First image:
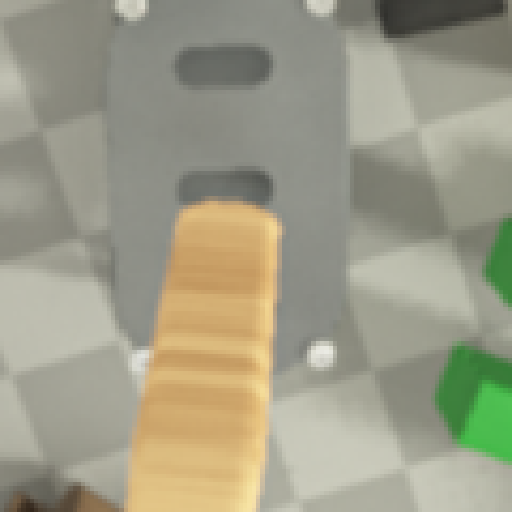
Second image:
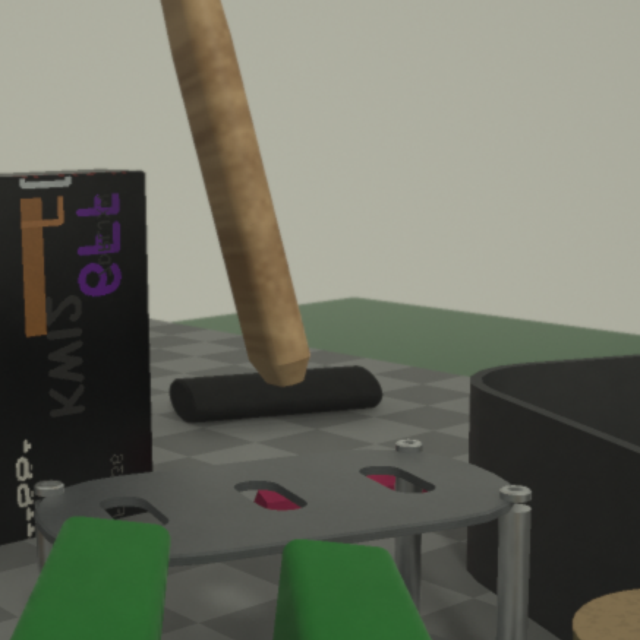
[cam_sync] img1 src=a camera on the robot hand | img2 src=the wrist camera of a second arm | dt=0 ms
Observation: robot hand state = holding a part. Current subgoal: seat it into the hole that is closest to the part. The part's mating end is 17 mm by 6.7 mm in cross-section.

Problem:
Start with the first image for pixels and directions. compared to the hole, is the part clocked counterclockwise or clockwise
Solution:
clockwise

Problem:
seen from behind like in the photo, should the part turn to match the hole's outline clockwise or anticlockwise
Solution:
anticlockwise

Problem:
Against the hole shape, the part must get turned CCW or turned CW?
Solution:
CCW

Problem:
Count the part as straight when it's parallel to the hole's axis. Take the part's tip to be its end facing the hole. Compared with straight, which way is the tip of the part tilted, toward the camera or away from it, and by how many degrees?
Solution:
Toward the camera, 11°

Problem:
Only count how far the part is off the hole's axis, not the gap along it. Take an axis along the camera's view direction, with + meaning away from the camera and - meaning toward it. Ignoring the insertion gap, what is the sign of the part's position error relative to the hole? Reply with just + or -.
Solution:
-

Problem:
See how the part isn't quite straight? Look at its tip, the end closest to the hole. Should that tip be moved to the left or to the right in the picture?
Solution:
Left
